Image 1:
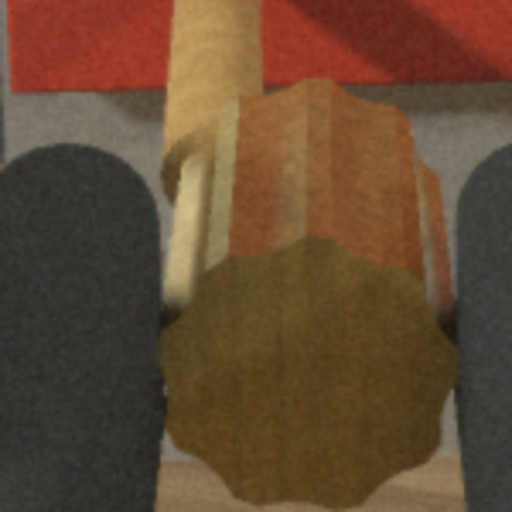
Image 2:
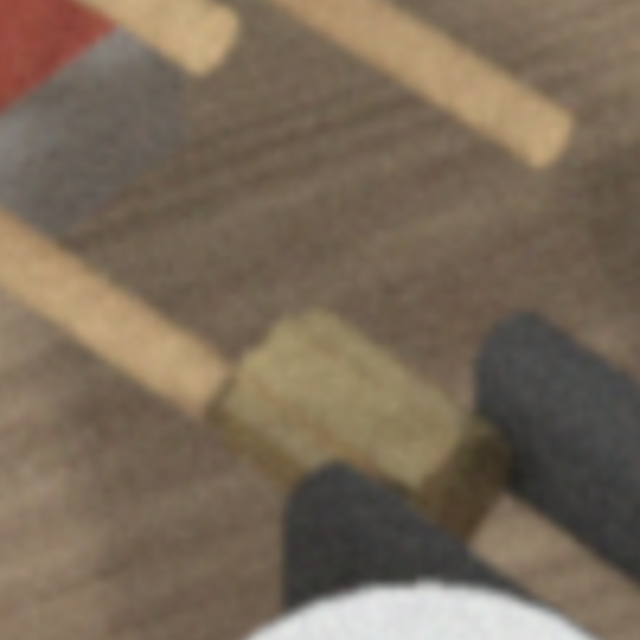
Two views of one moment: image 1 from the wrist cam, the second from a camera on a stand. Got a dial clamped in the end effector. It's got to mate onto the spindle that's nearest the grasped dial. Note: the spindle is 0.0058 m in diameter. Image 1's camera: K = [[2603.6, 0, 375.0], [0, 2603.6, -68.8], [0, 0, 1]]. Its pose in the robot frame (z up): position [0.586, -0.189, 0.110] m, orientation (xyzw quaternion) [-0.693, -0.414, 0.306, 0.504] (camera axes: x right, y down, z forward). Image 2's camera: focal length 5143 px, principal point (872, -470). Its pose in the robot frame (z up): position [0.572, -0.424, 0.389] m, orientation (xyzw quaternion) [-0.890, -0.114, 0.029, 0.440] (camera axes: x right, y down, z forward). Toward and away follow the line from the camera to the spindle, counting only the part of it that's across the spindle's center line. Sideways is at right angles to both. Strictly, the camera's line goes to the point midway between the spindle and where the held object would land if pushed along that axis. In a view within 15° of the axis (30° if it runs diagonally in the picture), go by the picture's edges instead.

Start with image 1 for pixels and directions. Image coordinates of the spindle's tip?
(212, 176)
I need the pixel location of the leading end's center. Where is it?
(309, 199)
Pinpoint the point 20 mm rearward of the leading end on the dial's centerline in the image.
(307, 366)
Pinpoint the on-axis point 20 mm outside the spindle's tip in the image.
(207, 337)
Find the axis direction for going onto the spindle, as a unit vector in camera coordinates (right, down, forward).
[-0.05, -0.30, 0.95]
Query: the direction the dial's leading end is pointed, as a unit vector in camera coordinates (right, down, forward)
[-0.02, -0.30, 0.95]
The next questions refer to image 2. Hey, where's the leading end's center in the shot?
(278, 380)
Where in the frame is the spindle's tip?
(225, 399)
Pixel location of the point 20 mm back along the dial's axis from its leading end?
(443, 497)
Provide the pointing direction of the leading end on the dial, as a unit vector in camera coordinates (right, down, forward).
[-0.77, -0.42, 0.49]
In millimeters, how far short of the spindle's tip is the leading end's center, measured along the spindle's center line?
1.1 mm
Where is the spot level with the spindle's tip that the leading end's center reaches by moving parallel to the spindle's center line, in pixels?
(268, 373)
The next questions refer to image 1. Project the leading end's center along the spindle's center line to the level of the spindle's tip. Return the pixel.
(308, 192)
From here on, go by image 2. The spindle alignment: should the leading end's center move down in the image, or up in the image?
Down
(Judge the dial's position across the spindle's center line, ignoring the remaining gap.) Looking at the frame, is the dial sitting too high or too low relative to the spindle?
Too high
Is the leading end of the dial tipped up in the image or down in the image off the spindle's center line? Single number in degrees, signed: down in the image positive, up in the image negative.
-1
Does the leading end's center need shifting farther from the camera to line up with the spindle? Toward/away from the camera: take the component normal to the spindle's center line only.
No
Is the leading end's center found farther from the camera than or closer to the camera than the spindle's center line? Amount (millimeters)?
Farther, 3.8 mm
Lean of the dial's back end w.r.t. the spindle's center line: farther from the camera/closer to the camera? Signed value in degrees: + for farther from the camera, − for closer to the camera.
-1
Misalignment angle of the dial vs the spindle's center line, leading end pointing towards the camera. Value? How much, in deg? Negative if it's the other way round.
-1
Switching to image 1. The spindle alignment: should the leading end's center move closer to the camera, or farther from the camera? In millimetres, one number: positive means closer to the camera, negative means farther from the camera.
1.1
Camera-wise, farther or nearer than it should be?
Farther
